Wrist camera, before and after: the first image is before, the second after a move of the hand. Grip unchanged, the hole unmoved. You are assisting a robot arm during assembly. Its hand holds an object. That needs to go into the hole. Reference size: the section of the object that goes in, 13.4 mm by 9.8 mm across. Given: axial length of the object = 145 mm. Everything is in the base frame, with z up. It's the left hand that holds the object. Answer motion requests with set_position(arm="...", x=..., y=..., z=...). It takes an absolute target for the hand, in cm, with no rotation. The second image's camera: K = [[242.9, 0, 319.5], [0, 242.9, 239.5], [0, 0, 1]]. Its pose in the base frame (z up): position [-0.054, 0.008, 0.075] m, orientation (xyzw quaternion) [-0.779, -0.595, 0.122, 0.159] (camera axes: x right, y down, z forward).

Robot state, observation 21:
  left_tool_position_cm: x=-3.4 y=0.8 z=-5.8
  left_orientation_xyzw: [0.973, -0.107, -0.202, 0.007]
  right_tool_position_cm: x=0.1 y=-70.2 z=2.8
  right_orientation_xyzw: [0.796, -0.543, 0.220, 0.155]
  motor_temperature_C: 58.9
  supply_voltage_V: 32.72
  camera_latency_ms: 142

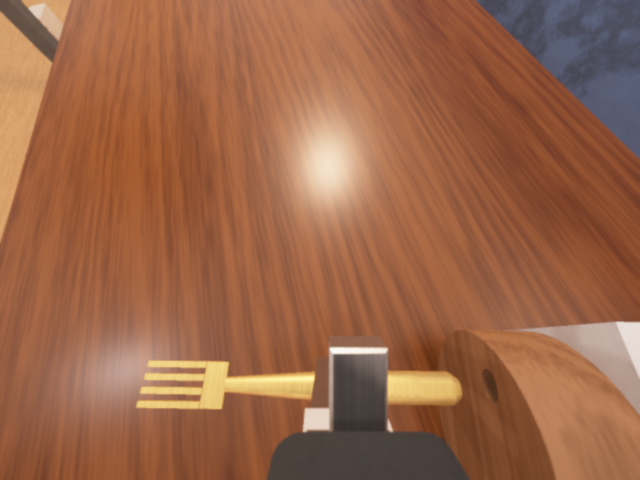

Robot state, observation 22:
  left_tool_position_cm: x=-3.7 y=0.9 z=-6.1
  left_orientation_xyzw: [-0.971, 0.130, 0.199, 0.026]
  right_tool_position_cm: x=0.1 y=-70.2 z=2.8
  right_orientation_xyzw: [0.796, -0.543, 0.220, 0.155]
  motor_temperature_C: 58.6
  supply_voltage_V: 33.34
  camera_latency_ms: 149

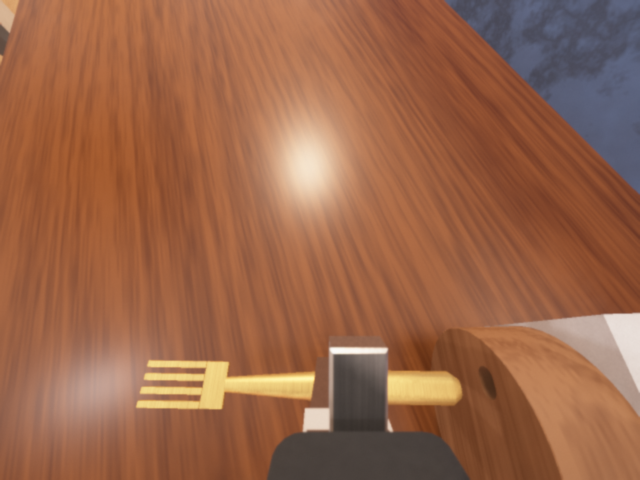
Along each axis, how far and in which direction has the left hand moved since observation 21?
x=-0.3 y=0.1 z=-0.3

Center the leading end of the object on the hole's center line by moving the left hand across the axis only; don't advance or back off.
set_position(arm="left", x=-3.8, y=0.9, z=-6.6)

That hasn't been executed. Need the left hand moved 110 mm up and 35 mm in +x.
set_position(arm="left", x=-0.2, y=0.9, z=4.9)
